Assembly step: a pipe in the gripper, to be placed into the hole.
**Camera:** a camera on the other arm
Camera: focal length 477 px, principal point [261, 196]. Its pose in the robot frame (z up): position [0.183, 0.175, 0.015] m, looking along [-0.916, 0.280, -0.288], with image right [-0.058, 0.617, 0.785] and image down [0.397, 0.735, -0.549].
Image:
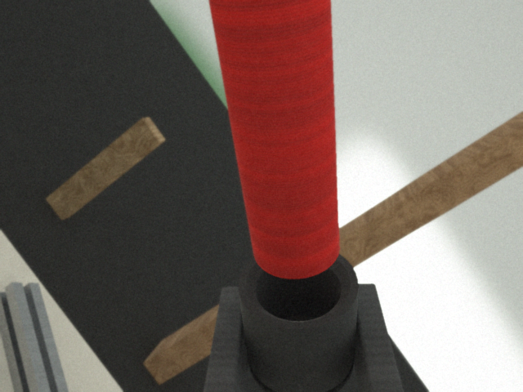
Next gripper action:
Swing the pipe's rear end 3 degrees right, pivoting on its leading end. Then guide it straight in.
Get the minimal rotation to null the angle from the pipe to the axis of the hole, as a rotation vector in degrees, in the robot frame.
[-3, -1, -1]
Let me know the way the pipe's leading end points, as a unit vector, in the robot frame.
[-0.22, 0.83, -0.51]
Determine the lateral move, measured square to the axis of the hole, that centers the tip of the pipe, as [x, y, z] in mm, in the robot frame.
[0.1, 0.0, 0.0]
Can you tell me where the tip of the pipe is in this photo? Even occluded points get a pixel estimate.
[296, 247]
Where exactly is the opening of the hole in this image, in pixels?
[297, 281]
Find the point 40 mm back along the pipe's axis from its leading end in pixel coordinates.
[275, 49]
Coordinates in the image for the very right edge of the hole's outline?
[341, 280]
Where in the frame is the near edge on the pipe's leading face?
[297, 278]
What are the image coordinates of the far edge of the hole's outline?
[296, 252]
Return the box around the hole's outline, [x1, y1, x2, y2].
[254, 252, 341, 314]
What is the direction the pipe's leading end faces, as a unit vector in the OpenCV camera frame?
[0.12, 0.81, 0.58]
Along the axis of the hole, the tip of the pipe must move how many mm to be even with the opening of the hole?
9.3 mm
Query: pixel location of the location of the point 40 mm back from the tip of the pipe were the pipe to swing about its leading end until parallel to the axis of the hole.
[288, 46]
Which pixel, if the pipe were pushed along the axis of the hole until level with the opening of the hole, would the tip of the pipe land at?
[297, 281]
